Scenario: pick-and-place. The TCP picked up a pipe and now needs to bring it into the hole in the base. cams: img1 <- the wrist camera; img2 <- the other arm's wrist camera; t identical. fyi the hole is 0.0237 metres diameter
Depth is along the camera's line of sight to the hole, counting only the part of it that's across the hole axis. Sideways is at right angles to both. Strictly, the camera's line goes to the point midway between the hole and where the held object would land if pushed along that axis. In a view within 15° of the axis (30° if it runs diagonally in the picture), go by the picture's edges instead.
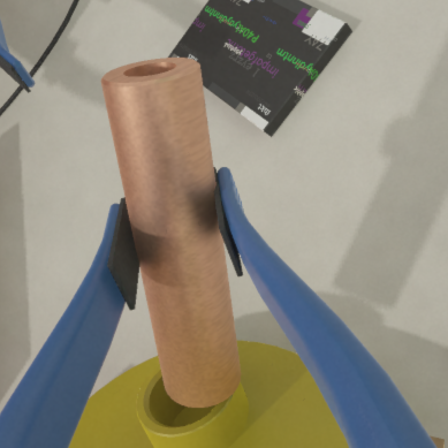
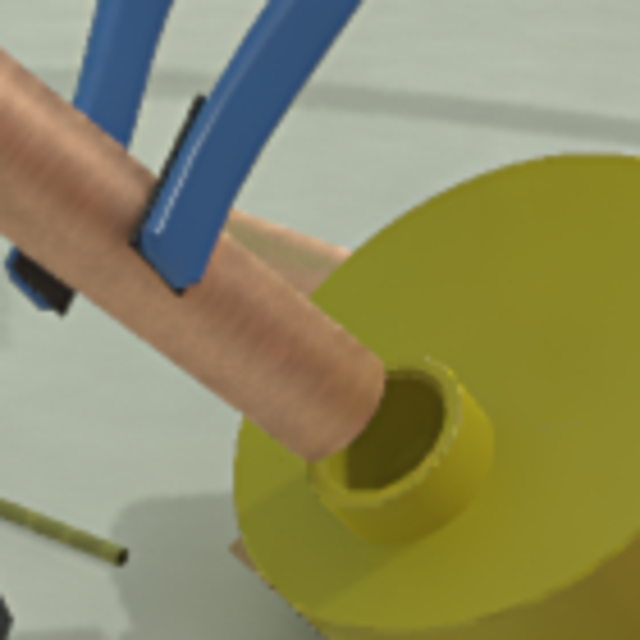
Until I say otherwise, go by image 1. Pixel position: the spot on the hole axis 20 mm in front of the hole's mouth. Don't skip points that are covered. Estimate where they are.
(160, 338)
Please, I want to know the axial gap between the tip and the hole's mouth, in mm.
4.7
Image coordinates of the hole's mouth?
(184, 388)
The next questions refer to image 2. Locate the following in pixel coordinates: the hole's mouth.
(380, 430)
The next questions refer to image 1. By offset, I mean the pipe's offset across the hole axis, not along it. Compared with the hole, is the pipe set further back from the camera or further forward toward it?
Further forward
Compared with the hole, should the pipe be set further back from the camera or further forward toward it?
Further back
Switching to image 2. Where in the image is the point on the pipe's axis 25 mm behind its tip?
(234, 325)
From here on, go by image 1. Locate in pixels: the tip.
(202, 376)
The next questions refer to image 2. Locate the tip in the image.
(337, 406)
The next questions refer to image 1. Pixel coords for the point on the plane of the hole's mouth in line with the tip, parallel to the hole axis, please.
(207, 388)
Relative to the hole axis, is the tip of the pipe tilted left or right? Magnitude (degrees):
11.6 degrees left
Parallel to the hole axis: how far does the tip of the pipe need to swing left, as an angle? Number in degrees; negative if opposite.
-11.6
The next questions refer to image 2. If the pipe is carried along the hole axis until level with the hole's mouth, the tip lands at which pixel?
(351, 421)
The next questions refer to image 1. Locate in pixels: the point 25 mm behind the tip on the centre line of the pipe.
(190, 305)
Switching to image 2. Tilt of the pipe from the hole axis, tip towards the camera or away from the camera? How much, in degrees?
8.4 degrees towards
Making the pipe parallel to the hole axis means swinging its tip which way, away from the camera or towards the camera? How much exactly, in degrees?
8.4 degrees away
